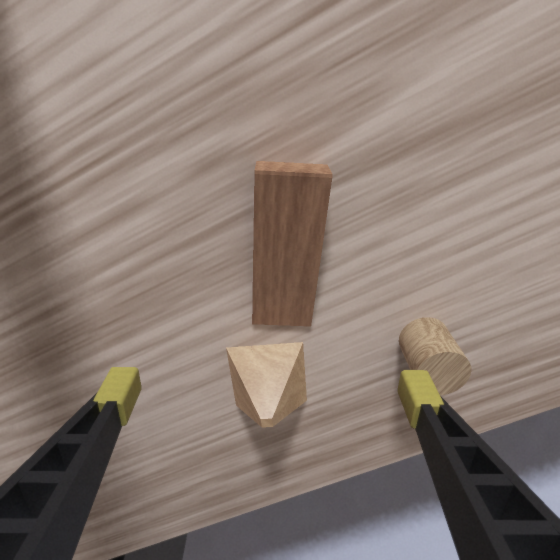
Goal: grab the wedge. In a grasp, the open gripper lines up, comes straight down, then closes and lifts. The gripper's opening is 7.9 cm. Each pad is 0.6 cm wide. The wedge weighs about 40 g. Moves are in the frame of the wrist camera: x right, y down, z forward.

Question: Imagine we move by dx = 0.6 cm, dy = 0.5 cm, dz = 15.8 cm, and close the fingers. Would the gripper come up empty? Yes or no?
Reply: Yes
